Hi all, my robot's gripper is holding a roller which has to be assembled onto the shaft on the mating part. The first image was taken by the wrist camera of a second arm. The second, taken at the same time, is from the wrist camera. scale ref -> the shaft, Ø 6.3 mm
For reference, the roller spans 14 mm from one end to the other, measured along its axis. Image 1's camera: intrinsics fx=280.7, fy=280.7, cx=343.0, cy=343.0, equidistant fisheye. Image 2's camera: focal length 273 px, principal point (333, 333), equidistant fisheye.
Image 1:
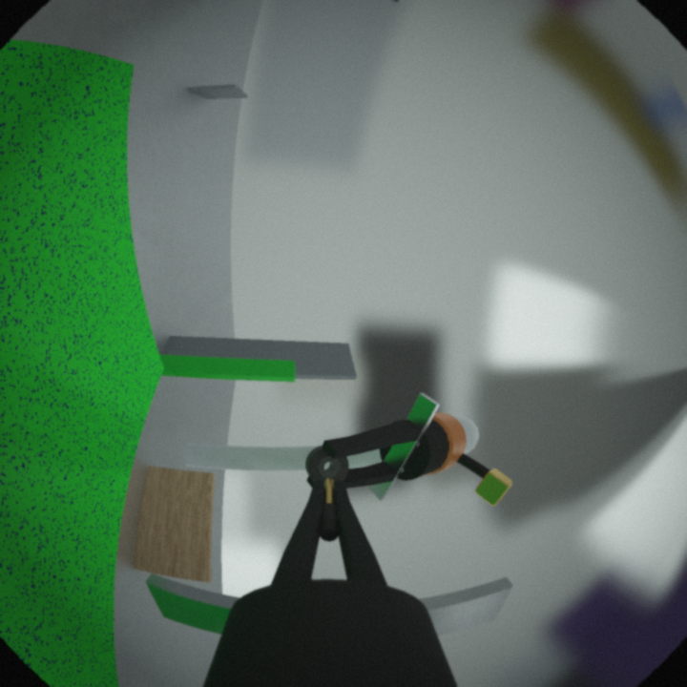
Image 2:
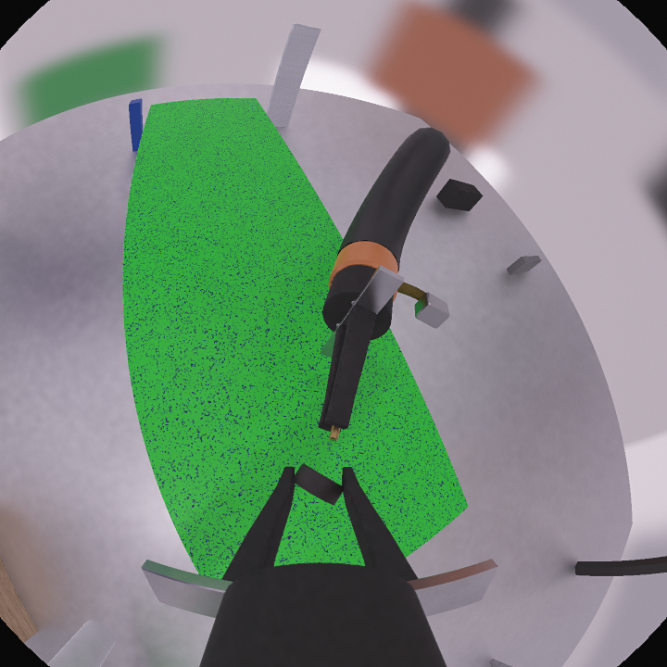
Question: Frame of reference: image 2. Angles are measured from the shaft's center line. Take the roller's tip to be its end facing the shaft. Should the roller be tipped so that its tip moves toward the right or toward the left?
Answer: Its tip should move toward the left.
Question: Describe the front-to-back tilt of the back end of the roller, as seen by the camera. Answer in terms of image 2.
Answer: Leaning away from the camera
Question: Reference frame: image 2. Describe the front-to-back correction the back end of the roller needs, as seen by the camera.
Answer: Leaning toward the camera
